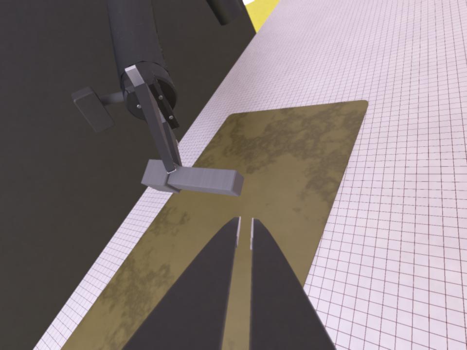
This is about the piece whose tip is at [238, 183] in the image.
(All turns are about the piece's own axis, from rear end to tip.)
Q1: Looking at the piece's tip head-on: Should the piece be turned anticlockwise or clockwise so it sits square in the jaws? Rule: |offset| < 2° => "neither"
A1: Clockwise
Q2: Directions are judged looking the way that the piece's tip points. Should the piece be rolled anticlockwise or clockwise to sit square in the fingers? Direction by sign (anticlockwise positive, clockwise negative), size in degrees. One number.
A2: 14.8
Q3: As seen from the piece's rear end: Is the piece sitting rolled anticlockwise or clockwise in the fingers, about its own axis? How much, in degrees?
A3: Clockwise, 14.8°
